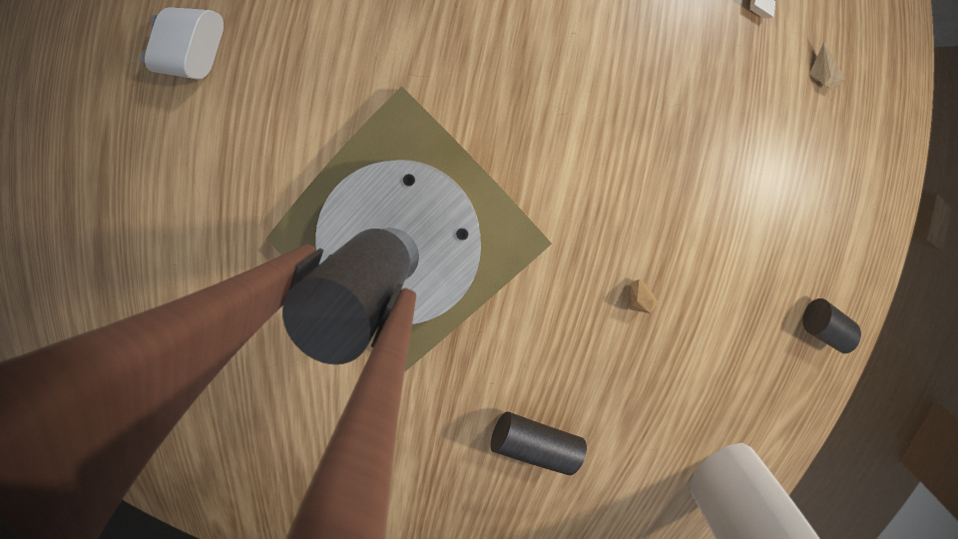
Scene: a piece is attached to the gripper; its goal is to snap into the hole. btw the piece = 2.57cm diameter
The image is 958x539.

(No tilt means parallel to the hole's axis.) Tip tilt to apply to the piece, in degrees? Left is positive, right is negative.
+3.3°

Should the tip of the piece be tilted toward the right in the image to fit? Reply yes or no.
no

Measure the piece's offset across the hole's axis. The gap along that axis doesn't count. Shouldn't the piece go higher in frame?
No

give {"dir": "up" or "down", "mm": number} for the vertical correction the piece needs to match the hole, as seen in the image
{"dir": "down", "mm": 6}

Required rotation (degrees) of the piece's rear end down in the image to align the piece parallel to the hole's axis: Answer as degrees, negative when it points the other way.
-2.4

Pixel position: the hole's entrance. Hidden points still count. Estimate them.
(390, 255)

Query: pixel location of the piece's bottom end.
(377, 261)

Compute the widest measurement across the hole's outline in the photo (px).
57 px

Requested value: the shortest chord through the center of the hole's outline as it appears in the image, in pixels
54 px

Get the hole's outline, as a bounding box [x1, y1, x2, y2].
[363, 227, 418, 283]

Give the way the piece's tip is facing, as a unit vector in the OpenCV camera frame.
[0.06, -0.34, 0.94]

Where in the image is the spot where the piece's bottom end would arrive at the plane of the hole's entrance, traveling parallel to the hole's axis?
(391, 243)
